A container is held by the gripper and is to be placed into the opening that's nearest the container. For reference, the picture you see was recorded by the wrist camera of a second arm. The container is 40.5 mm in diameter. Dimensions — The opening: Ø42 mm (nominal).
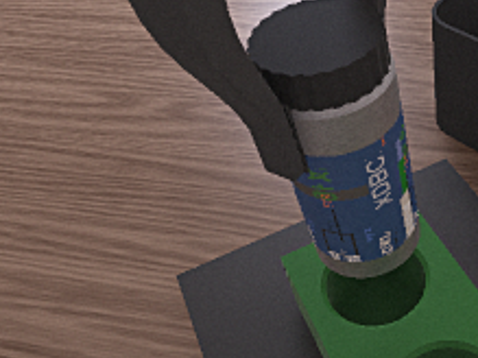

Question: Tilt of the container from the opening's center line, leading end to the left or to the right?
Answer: right
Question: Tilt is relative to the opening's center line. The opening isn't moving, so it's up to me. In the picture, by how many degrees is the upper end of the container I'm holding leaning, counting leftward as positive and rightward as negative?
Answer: 2.8°
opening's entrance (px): (375, 278)
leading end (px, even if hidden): (368, 236)
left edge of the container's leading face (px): (321, 246)
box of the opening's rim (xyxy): [325, 239, 425, 323]
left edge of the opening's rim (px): (325, 288)
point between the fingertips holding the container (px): (333, 124)
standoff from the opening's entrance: 28.4 mm
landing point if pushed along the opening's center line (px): (375, 278)
